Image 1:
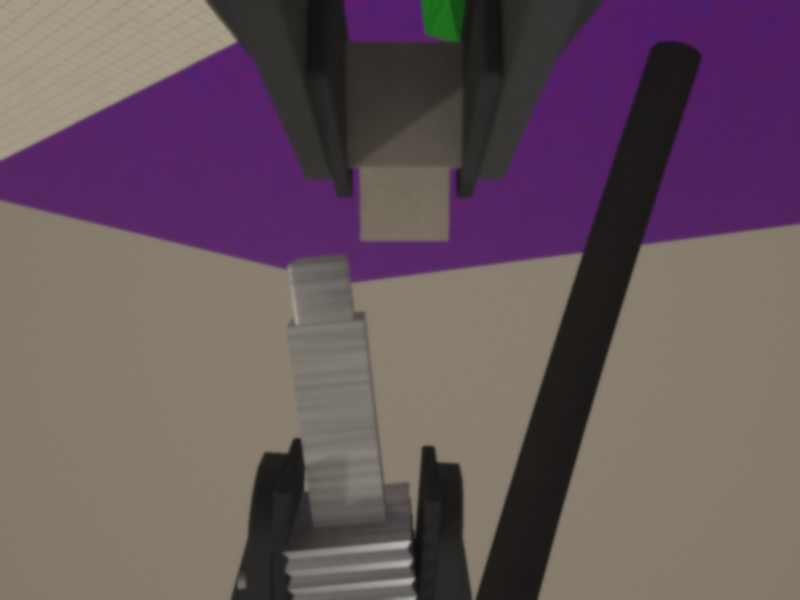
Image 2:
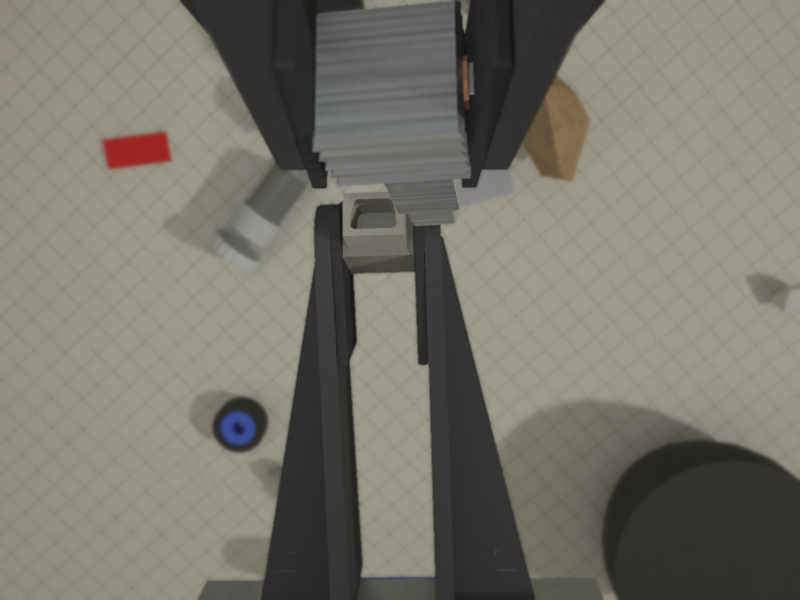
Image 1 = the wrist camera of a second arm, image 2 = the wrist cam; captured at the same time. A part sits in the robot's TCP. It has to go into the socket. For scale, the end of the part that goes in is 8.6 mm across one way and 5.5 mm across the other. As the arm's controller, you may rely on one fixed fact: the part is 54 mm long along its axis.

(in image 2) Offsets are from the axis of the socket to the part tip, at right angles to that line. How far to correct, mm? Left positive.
12 mm

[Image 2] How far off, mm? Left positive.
-12 mm

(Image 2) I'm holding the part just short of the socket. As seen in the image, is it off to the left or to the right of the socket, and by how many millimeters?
To the right, 12 mm

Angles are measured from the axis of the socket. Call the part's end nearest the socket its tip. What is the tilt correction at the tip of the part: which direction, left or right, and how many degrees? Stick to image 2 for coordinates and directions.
Left, 5°

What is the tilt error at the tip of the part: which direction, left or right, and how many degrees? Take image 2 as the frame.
Right, 5°

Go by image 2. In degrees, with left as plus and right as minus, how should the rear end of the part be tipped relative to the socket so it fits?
-5°

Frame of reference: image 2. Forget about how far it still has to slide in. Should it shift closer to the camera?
No

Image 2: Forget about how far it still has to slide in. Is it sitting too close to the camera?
Yes
